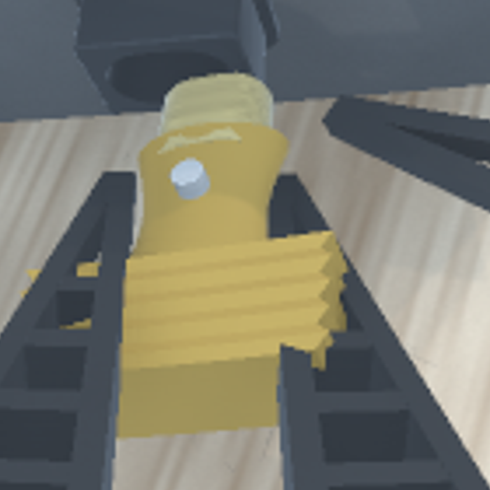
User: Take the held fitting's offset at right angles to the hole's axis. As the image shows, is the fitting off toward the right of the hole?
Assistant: Yes
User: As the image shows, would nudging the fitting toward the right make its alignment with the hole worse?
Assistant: Yes
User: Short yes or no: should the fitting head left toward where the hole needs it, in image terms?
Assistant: Yes
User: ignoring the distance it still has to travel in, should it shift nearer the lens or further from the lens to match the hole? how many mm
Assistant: nearer the lens, 3.1 mm
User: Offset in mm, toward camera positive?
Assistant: -3.1 mm
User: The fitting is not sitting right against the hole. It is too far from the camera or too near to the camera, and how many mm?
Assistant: Too far from the camera, by 3.1 mm.
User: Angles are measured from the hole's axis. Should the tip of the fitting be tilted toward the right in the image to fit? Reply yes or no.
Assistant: no
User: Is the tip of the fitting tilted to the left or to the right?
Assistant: The tip is tilted to the right.
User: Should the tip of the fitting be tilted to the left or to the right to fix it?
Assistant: The tip should be tilted to the left.
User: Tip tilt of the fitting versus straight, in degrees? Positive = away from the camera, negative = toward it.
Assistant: +15°
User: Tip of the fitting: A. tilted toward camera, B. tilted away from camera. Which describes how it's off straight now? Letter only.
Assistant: B
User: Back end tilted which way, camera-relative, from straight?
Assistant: Toward the camera.
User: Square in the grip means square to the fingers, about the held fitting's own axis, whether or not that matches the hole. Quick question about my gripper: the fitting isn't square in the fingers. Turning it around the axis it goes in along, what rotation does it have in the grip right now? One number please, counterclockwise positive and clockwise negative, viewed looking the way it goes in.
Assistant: 19°
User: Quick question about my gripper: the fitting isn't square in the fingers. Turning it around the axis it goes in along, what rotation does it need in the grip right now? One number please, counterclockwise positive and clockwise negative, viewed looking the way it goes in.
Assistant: -19°
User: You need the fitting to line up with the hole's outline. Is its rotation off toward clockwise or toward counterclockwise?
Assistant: It's off toward counterclockwise.
